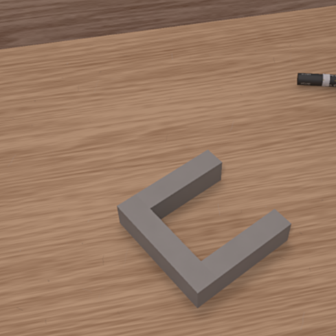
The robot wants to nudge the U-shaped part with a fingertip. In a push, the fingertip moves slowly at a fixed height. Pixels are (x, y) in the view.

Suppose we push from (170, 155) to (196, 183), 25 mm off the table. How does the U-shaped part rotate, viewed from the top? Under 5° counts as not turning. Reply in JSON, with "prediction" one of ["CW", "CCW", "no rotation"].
{"prediction": "CW"}
